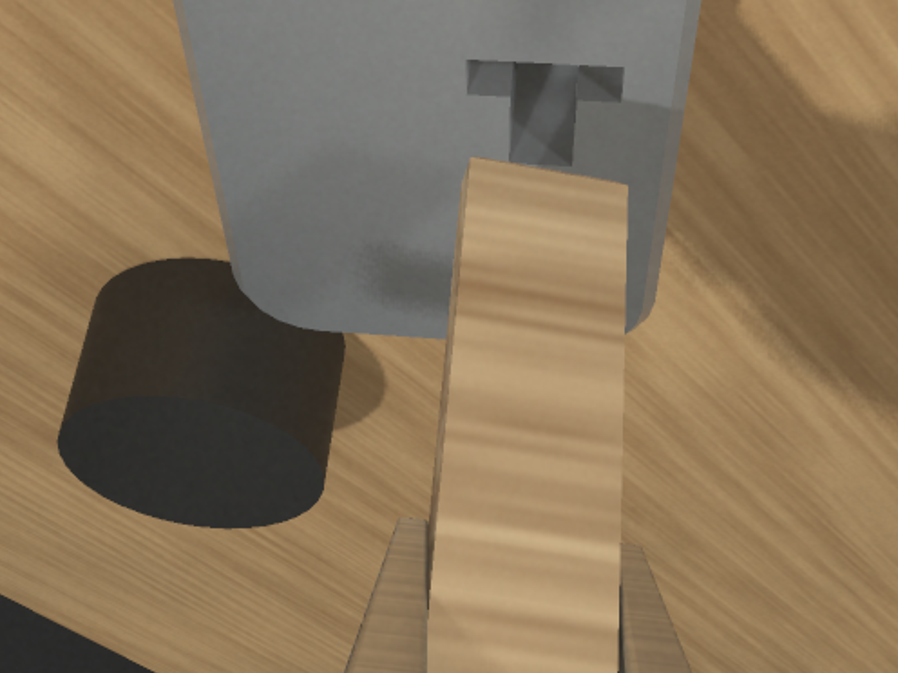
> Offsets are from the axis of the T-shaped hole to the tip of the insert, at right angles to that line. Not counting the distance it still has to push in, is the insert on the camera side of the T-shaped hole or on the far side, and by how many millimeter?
On the camera side, 2.0 mm.
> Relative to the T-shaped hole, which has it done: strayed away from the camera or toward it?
toward
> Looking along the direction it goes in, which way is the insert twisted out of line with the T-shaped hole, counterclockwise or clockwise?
It's twisted 12° clockwise out of line.
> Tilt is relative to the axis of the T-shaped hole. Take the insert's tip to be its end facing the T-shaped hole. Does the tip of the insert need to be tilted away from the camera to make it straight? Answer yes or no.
yes
